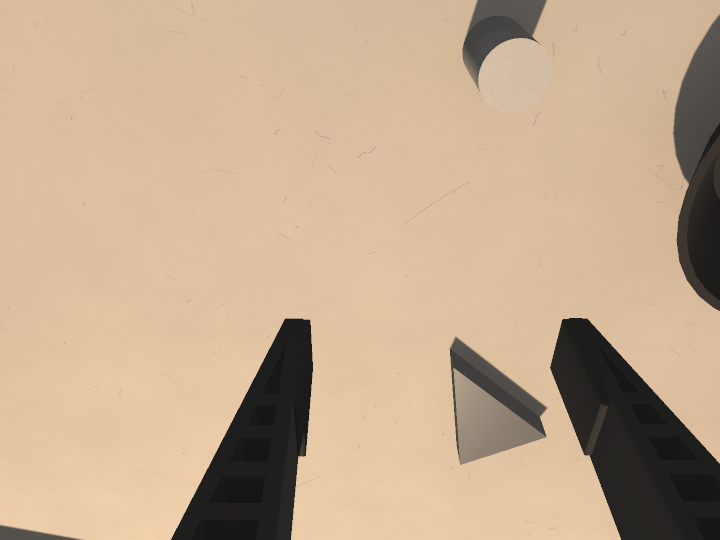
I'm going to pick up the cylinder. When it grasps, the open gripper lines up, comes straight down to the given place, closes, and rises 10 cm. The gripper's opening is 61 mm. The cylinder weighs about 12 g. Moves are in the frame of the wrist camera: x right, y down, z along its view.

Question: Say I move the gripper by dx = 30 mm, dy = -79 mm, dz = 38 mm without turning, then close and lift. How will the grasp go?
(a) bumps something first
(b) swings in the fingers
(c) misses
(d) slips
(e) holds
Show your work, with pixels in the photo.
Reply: Open fingertips: (418, 76) and (611, 77)
Their height above the table: 30 mm
Way in: clear.
The fingers overlap it by 3 mm from their tips.
Width at the pads: 22 mm
Once gripped, the pads press on it head-on.
Weight: about 12 g
Center of mass: (504, 62), 1 mm horizontally from the middle of where it's gripped
The pads can hold that.
Answer: e

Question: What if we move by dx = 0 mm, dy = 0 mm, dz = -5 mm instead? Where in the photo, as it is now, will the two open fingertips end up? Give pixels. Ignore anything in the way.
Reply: (310, 346) and (561, 346)

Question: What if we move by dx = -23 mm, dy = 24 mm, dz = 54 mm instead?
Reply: (257, 394) and (436, 393)
